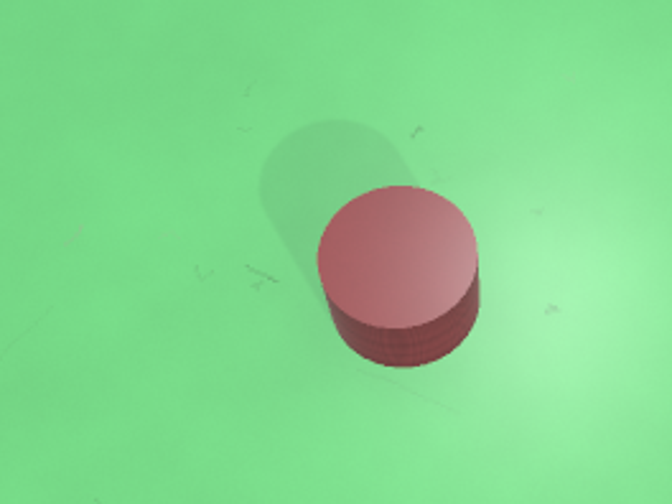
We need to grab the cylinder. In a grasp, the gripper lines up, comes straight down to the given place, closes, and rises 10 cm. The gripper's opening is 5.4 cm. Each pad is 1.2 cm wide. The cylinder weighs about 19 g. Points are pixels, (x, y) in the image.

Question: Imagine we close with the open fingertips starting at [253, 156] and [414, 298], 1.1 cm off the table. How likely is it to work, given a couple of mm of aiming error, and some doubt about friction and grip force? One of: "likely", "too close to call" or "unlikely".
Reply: unlikely
